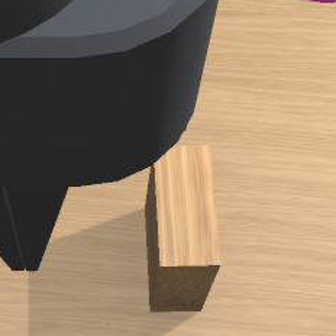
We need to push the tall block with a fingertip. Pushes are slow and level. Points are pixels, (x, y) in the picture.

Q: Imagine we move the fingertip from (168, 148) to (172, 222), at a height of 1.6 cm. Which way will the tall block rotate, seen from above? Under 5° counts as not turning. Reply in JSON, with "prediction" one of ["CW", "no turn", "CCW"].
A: {"prediction": "no turn"}
